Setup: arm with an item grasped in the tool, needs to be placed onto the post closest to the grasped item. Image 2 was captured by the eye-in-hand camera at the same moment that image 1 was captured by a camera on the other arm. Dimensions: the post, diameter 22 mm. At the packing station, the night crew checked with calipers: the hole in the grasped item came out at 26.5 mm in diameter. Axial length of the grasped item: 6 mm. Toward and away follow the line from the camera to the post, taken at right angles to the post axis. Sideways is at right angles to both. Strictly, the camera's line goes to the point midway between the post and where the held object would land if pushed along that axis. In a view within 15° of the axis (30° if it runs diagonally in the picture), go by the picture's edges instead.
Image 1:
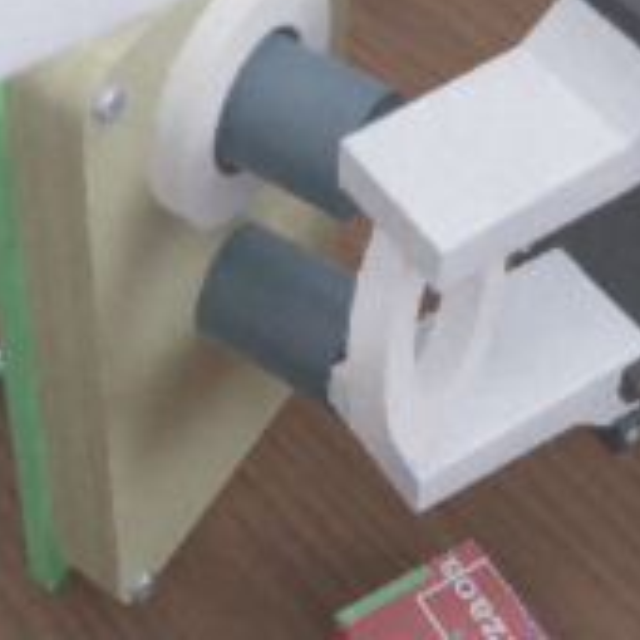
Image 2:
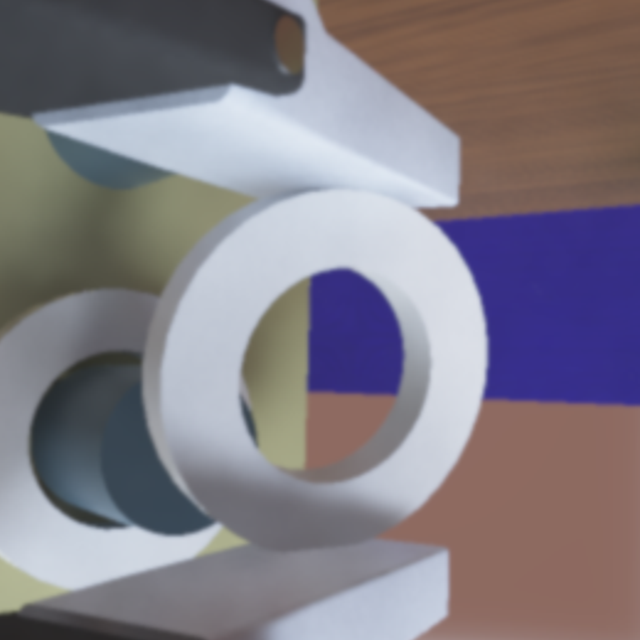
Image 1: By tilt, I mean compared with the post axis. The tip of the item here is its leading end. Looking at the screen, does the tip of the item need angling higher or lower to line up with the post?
Higher
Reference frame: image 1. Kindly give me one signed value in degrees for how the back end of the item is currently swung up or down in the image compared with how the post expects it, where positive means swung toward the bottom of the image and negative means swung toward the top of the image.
-10°
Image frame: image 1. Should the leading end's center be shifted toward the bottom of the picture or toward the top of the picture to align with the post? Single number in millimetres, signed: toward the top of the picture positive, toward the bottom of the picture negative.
+15.6
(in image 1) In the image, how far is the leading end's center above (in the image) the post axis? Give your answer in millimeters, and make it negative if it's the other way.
-15.6
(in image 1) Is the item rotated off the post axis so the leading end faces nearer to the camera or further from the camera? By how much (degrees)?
5° further
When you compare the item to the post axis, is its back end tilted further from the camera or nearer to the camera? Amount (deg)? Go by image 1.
5° nearer
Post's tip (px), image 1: [370, 155]
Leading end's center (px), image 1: [411, 293]
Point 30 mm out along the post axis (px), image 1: [550, 246]
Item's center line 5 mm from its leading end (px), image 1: [442, 303]
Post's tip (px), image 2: [183, 451]
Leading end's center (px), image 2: [316, 367]
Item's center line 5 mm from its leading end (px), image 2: [336, 375]
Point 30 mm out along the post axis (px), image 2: [313, 475]
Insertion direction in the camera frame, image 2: [-0.64, -0.01, 0.77]
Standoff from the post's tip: 13.9 mm
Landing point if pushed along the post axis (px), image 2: [260, 366]
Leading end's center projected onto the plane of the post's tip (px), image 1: [332, 250]
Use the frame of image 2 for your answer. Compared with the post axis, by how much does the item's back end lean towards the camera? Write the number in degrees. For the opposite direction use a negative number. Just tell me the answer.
+4
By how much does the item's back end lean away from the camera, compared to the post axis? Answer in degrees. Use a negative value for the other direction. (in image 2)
-4
